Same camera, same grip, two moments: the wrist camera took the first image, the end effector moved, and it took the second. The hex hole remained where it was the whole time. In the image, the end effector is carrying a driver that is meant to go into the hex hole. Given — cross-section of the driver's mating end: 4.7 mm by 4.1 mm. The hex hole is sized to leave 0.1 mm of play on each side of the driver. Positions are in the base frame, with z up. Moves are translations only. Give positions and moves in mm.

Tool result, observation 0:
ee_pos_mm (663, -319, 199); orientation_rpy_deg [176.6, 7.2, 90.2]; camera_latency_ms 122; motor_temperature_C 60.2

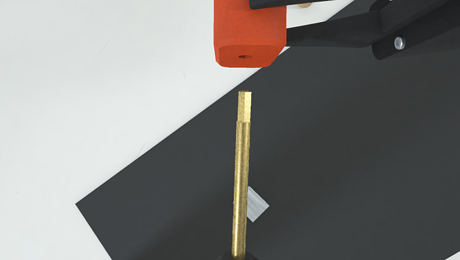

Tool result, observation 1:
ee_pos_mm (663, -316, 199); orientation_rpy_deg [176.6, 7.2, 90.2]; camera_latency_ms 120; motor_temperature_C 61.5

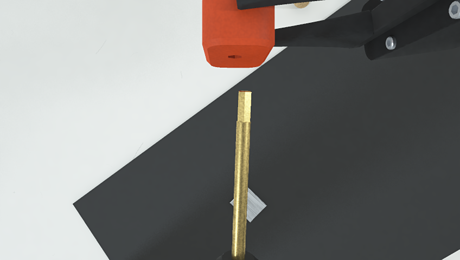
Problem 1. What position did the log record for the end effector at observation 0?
(663, -319, 199)
